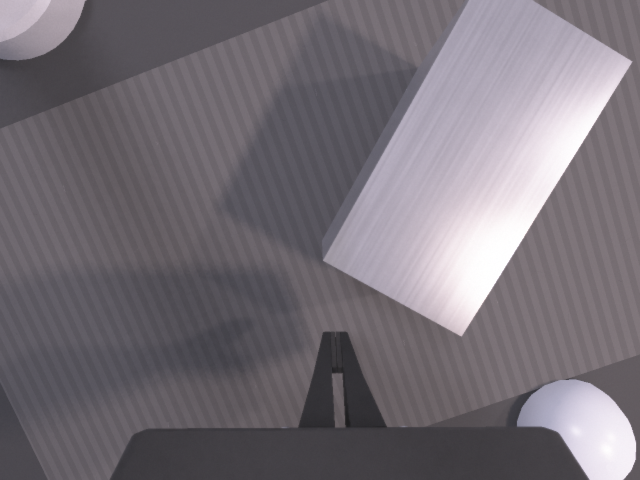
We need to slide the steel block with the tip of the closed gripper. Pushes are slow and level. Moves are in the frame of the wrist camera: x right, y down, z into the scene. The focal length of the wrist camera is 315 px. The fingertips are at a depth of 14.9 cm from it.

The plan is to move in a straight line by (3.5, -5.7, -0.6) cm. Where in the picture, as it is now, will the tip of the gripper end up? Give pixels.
(412, 212)

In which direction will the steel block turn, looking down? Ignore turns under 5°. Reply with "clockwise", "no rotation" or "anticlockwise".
no rotation

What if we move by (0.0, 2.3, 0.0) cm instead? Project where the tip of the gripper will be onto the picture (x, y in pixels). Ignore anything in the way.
(335, 383)

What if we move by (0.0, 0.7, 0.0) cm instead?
(335, 349)

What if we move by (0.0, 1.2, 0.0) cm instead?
(335, 360)
